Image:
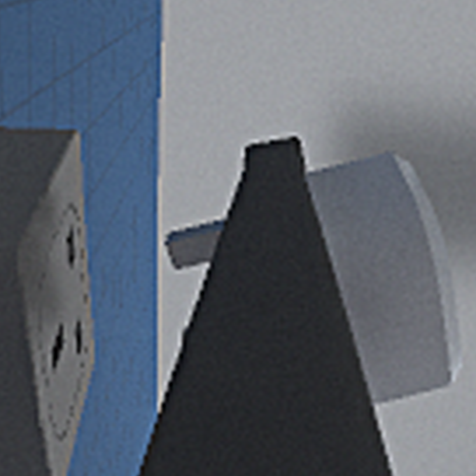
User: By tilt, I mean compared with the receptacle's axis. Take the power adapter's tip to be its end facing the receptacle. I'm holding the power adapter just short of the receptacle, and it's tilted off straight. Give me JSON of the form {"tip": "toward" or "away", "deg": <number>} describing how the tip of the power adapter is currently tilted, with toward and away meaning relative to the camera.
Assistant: {"tip": "away", "deg": 8}
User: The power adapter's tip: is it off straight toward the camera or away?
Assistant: Away, by 8°.
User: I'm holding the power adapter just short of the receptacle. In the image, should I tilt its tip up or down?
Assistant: Up
